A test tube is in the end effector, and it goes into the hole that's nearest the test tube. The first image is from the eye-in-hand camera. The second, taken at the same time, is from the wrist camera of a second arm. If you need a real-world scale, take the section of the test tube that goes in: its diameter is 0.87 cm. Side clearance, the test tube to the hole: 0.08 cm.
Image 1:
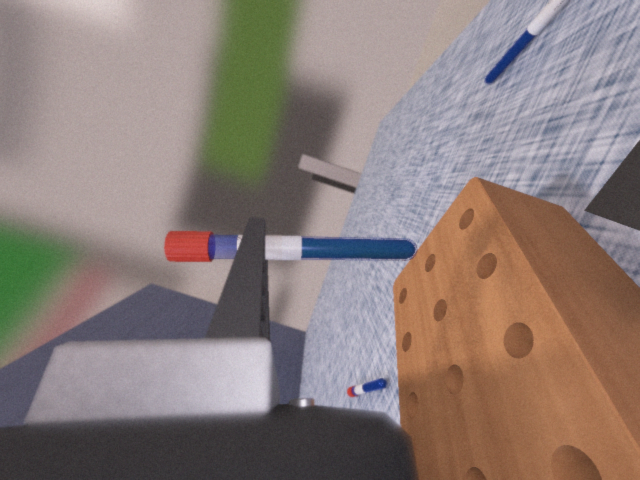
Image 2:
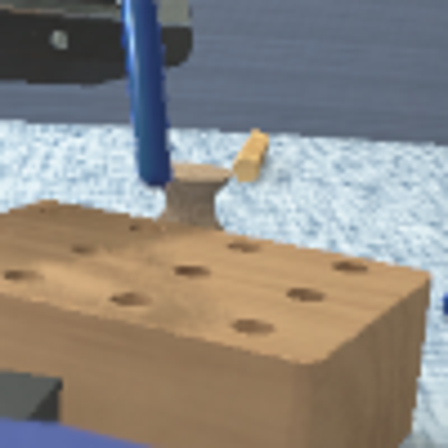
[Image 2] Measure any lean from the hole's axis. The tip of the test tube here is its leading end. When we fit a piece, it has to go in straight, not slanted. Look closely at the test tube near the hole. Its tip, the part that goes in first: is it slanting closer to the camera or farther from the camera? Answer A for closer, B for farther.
A
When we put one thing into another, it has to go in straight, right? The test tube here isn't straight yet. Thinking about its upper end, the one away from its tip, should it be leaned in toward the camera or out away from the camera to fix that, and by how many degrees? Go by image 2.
In toward the camera, 16 degrees.
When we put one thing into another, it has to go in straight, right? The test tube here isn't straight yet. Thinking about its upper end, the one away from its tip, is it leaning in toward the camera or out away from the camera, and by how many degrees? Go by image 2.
Out away from the camera, 16 degrees.
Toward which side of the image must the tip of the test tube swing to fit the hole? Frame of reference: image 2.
Left
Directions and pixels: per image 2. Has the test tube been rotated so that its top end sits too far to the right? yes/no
no
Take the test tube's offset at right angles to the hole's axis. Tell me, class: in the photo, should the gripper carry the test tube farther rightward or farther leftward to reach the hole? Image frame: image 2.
It should carry it farther leftward.
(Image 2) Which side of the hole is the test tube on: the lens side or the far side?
the far side
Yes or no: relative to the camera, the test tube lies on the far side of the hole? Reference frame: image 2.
Yes
